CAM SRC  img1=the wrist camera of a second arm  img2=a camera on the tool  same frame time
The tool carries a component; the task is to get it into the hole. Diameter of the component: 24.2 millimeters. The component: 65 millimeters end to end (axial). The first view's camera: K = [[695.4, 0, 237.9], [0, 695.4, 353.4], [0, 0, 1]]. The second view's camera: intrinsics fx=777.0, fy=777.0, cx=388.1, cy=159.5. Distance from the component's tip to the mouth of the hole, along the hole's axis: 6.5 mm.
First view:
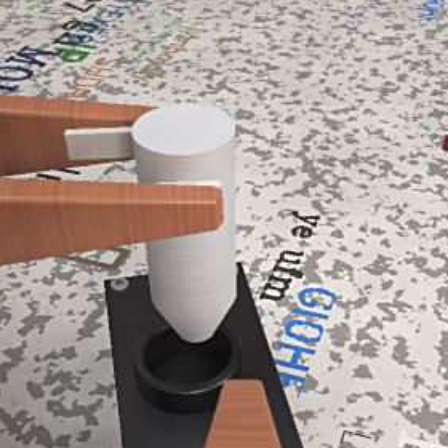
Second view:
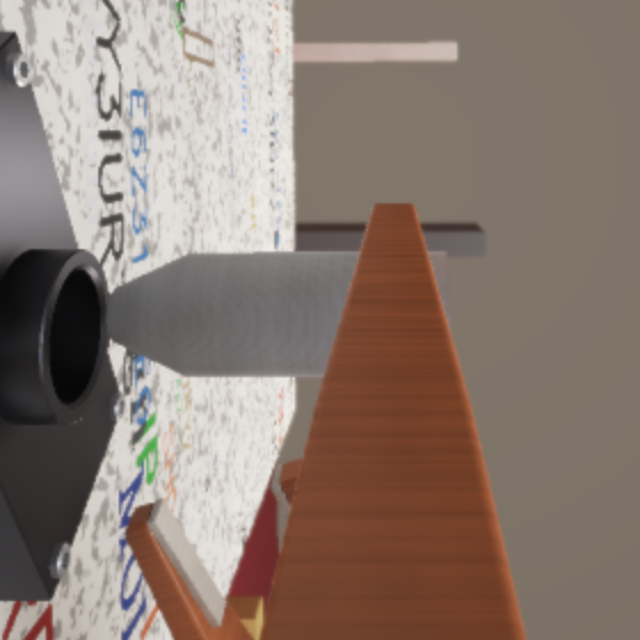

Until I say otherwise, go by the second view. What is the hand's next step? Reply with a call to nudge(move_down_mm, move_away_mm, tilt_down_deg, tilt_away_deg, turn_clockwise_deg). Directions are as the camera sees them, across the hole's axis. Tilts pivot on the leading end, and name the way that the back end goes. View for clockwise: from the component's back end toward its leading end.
nudge(4.0, -0.9, 0, 0, 0)
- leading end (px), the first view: [196, 329]
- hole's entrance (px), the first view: [186, 351]
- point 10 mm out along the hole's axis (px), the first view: [185, 327]
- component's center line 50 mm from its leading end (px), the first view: [187, 185]
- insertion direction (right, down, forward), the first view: [0.00, 0.70, 0.72]
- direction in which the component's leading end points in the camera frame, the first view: [0.00, 0.70, 0.72]
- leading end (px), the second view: [116, 313]
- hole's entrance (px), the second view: [80, 334]
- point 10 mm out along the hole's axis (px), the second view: [131, 334]
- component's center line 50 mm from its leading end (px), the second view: [369, 313]
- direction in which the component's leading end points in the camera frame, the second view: [-1.00, 0.00, 0.01]
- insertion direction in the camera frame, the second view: [-1.00, 0.00, 0.01]
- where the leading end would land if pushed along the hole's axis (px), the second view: [84, 314]
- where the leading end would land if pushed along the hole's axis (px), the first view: [197, 344]

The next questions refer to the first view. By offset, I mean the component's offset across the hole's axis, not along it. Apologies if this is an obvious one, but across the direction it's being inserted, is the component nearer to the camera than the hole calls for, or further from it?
further
